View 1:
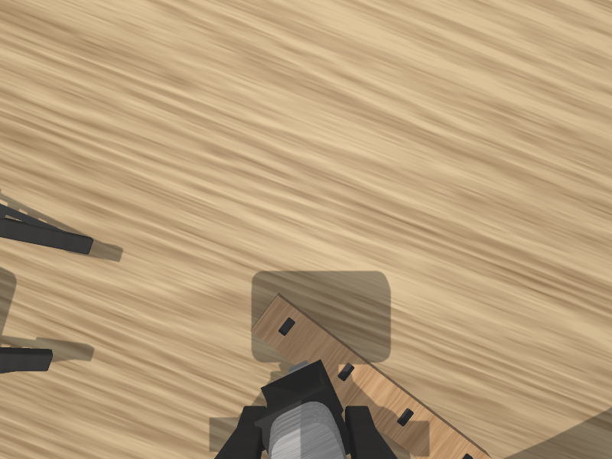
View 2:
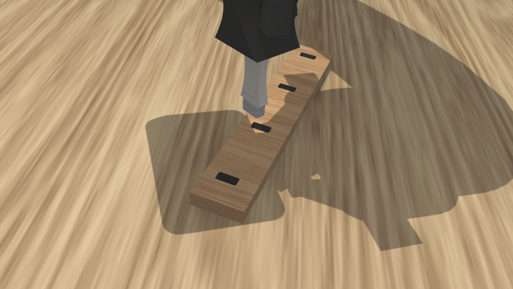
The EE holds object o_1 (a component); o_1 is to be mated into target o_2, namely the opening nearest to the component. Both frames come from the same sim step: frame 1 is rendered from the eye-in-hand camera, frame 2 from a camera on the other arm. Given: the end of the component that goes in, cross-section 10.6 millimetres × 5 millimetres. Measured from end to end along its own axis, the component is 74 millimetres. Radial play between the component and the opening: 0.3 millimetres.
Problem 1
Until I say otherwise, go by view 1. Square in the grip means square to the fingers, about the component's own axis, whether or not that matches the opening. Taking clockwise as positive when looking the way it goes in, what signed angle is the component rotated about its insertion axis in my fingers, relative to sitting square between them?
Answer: -24°
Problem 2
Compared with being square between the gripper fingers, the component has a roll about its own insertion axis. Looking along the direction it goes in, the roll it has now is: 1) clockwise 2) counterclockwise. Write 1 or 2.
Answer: 2
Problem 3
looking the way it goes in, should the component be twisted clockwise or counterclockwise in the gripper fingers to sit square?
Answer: clockwise
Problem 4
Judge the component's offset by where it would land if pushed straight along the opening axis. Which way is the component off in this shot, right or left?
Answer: It's off to the right.
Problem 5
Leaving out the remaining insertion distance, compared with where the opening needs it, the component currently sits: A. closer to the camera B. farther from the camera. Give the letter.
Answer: B
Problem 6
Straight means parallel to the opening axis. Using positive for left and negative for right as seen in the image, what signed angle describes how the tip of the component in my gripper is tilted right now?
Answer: 3°
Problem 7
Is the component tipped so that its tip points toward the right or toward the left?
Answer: Its tip points toward the left.
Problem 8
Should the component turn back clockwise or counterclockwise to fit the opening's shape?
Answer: counterclockwise
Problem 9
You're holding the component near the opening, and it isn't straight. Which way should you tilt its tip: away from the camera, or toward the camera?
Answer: toward
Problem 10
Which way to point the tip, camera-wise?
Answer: Toward the camera.
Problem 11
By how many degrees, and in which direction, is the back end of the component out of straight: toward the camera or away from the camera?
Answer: 3°, toward the camera
